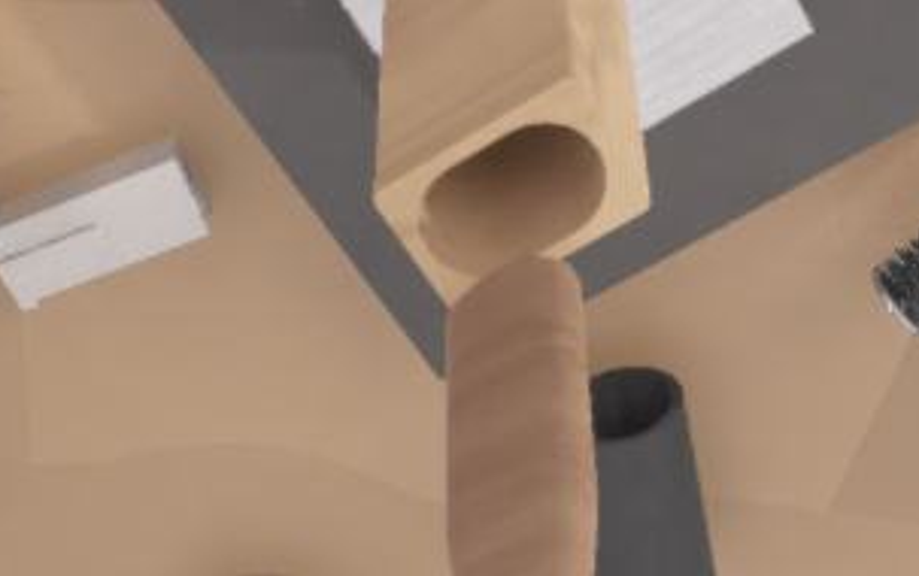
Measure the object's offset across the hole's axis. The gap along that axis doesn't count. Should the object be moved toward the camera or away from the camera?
toward the camera
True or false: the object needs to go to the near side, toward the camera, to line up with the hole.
True
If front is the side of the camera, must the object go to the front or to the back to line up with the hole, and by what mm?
To the front, 8.5 mm.
